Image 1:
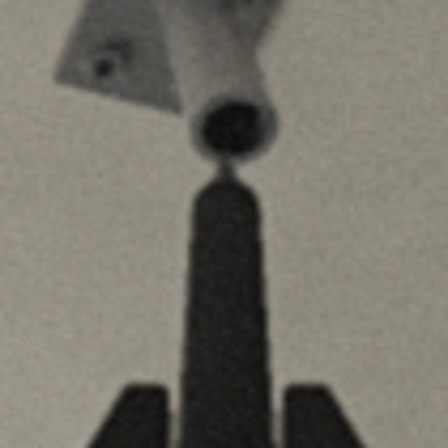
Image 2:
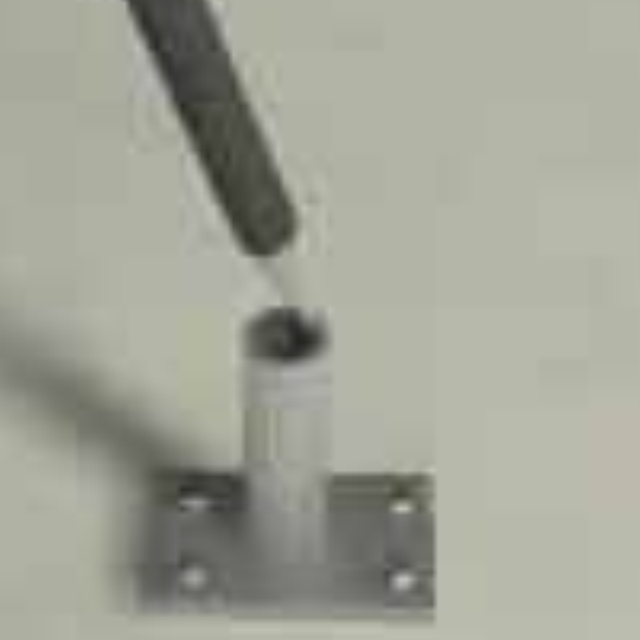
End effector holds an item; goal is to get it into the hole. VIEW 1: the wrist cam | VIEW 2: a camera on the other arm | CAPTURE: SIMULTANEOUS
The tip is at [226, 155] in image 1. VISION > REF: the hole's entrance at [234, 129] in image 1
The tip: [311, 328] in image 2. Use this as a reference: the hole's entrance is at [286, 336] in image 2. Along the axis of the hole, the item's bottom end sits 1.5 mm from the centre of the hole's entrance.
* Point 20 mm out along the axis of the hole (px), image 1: [262, 226]
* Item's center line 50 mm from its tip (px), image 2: [203, 85]
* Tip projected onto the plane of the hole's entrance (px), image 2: [310, 337]
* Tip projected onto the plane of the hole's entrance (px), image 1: [224, 148]
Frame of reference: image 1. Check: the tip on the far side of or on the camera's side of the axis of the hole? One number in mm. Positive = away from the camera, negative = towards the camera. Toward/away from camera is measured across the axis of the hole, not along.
2
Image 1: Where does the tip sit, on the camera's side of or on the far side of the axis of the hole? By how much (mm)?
Far side, 2 mm
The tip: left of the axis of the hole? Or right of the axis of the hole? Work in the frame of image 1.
Left
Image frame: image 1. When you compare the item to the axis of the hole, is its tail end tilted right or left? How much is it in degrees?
Left, 4°
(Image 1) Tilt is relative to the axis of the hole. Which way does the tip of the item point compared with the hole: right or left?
Right
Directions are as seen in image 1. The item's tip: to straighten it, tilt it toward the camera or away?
Toward, by 20°.
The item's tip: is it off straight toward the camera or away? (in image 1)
Away, by 20°.
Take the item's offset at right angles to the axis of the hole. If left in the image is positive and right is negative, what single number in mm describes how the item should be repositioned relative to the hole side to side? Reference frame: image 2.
+3 mm
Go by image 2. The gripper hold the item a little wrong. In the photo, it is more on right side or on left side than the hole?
Right side
